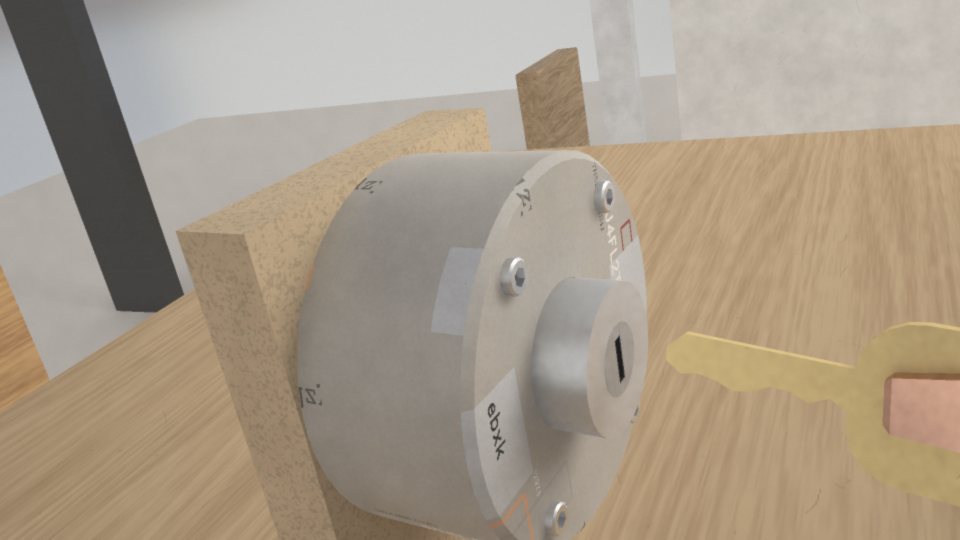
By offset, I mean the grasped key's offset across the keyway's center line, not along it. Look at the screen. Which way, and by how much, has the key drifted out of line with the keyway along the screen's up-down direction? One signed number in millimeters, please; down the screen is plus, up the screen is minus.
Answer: -2.5 mm

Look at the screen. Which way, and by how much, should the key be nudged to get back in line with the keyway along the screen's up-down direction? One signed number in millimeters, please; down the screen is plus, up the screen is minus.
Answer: +2.5 mm

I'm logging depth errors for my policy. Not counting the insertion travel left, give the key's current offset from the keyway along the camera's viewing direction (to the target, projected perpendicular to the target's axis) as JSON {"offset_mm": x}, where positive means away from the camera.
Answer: {"offset_mm": -1.2}

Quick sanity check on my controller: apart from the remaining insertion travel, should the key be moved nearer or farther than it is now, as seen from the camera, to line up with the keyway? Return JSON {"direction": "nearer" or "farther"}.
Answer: {"direction": "farther"}

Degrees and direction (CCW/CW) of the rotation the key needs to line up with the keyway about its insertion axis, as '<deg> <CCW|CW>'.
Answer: 17 CCW

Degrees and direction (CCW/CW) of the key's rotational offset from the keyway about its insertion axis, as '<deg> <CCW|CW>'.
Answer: 17 CW

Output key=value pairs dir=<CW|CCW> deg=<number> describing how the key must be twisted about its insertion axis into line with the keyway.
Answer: dir=CCW deg=17

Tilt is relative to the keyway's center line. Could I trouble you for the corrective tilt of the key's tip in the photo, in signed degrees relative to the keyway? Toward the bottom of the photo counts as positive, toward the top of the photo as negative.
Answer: +6°

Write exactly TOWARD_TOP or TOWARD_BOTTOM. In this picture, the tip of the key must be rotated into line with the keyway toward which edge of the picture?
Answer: TOWARD_BOTTOM
